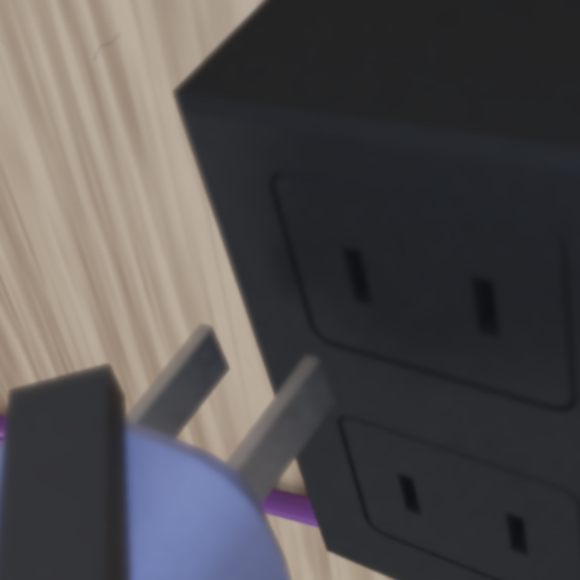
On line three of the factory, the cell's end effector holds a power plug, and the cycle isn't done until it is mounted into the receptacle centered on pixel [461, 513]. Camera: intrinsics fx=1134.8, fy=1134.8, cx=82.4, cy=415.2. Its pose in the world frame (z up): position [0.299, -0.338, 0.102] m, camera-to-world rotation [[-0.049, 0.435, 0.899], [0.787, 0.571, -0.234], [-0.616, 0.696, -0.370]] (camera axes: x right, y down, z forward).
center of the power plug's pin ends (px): [268, 359]
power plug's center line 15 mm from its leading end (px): [181, 473]
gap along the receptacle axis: 7.7 mm
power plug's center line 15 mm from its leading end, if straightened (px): [178, 468]
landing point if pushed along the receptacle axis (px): [310, 307]
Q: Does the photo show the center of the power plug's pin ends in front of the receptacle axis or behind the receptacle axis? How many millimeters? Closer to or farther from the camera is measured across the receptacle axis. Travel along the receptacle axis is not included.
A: in front, 16.8 mm
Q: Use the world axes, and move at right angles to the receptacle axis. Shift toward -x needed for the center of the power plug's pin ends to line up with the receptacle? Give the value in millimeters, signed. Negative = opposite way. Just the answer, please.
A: -17.4
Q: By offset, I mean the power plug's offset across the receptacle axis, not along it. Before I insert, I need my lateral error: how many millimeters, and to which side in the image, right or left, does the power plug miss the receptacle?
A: 25.0 mm, left
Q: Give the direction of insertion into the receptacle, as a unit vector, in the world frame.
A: [0.00, 0.00, -1.00]
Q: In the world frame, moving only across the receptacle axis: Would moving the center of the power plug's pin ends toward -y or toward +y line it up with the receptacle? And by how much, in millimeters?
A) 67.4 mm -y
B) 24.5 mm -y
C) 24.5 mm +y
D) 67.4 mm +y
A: C
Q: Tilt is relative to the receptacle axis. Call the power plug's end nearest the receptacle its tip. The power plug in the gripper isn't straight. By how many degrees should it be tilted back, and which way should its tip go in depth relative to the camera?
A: 2°, tip away from the camera
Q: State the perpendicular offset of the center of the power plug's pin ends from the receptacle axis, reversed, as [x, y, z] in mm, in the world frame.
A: [17.4, 24.5, 0.0]
